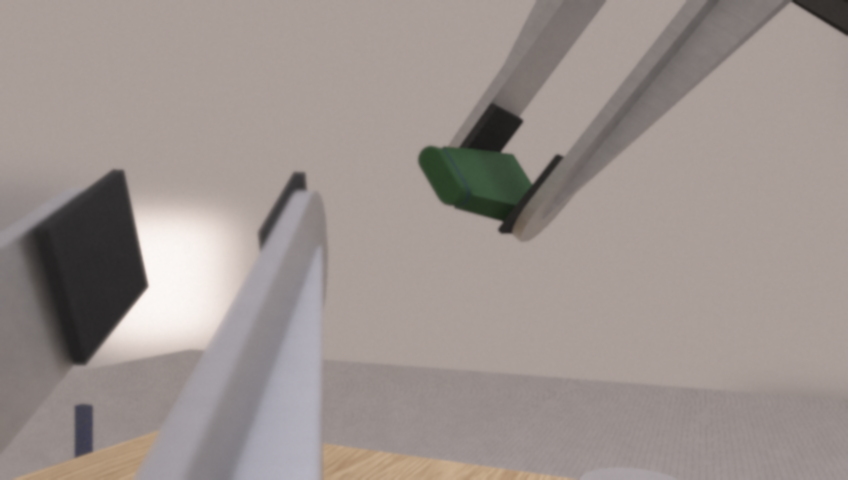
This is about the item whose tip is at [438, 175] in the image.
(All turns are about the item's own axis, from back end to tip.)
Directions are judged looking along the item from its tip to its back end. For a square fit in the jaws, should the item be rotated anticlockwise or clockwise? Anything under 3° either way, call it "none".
Anticlockwise
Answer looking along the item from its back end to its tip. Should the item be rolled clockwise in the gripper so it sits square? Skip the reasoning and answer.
Yes
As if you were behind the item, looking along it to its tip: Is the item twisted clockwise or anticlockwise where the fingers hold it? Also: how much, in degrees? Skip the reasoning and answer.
Anticlockwise, 18°
